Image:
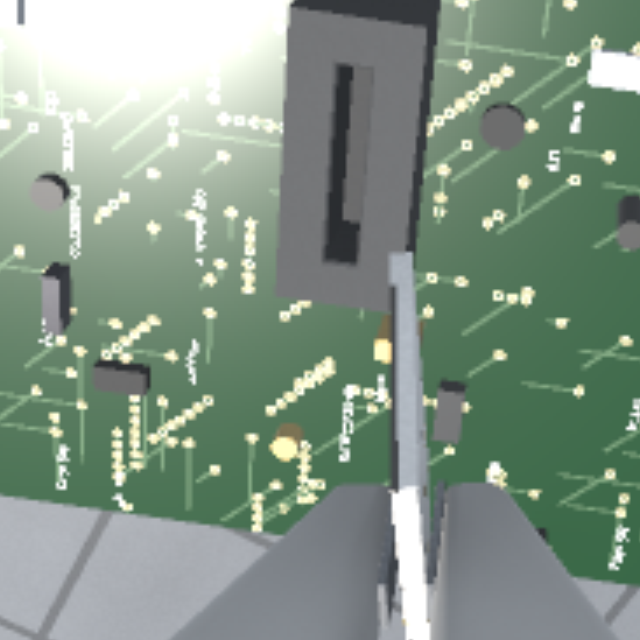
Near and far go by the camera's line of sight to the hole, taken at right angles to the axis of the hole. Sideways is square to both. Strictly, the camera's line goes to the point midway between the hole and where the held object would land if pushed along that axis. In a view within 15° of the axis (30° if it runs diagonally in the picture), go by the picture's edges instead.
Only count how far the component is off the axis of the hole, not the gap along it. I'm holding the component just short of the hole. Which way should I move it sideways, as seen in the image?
Left.

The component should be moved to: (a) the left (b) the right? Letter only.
a

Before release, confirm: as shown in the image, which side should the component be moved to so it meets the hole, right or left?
Left

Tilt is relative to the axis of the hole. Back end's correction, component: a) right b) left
b

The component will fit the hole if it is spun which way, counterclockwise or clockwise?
clockwise

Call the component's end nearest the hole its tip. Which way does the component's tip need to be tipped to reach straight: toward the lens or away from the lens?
Away from the lens, by 6°.
